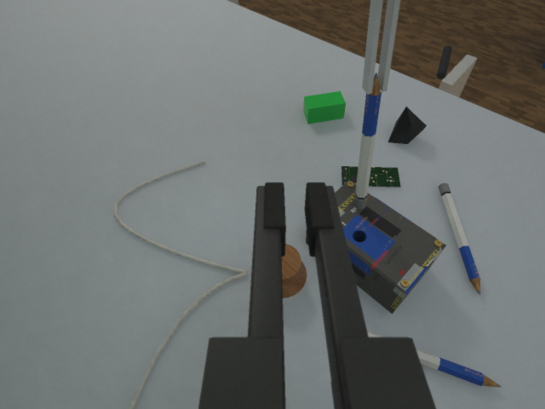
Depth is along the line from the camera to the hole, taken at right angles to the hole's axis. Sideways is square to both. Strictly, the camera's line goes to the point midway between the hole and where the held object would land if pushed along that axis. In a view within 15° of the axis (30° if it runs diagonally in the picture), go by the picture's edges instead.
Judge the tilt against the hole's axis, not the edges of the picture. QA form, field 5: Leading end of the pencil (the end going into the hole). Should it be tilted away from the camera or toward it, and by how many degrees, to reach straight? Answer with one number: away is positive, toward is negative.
10°

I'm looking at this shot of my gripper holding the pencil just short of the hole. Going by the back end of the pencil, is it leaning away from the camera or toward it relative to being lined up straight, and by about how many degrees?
Away from the camera, 10°

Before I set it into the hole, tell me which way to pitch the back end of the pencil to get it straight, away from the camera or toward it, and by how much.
Toward the camera by 10°

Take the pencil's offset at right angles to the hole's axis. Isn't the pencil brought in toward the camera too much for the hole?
No

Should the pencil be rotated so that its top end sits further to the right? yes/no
yes

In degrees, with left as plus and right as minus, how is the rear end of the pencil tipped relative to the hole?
+6°

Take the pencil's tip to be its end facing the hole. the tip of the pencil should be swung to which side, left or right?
left

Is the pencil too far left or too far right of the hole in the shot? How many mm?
Left, 7 mm

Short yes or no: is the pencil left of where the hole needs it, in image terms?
Yes
